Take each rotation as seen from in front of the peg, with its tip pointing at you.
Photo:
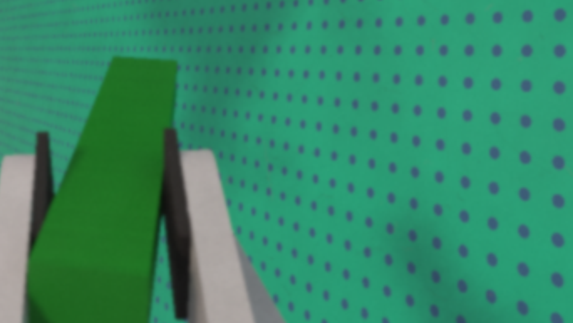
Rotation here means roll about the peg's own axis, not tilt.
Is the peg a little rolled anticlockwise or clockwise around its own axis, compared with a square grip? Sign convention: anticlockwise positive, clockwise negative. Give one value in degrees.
3
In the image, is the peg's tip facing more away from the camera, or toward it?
away
